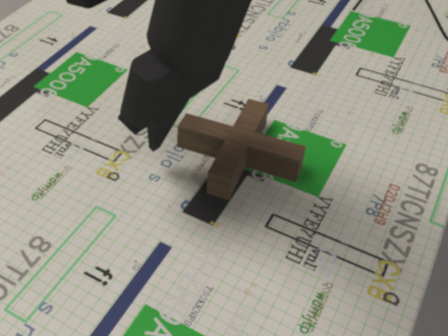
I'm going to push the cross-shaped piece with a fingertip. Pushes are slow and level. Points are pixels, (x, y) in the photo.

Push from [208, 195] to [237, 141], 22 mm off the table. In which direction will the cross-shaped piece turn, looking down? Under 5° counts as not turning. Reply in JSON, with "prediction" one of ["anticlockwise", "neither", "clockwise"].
{"prediction": "neither"}
